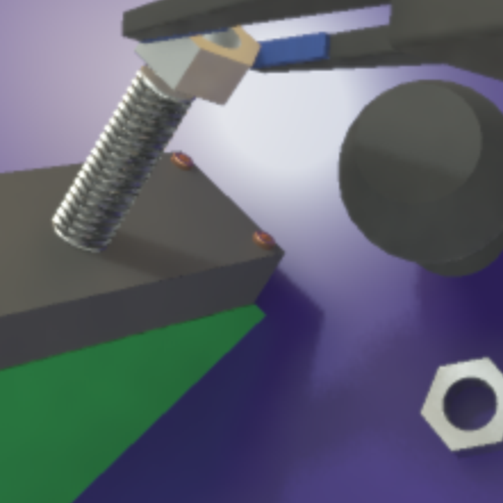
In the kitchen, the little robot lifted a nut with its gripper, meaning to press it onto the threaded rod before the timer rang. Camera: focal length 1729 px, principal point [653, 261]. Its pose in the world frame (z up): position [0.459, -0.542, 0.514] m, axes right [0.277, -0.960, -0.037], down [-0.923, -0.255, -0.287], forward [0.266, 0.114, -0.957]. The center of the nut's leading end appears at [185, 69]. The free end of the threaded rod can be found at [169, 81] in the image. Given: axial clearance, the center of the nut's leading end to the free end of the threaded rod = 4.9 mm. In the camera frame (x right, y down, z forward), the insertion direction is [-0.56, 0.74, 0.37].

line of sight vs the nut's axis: 66°
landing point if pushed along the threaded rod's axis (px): [176, 84]
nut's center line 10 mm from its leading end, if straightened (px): [203, 38]

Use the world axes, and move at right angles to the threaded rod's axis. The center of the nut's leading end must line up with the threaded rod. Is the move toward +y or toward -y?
+y

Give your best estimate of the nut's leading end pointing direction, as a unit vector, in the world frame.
[-0.74, 0.42, -0.52]

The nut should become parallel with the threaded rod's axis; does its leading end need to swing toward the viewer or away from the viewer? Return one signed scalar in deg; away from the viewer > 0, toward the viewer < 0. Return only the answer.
0

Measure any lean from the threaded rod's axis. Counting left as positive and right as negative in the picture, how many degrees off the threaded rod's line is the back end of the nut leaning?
-2°

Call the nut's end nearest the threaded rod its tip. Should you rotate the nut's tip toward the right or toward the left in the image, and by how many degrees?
Toward the right, 2°

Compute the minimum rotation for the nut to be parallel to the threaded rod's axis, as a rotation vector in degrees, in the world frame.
[-1, -1, 1]
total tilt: 2°
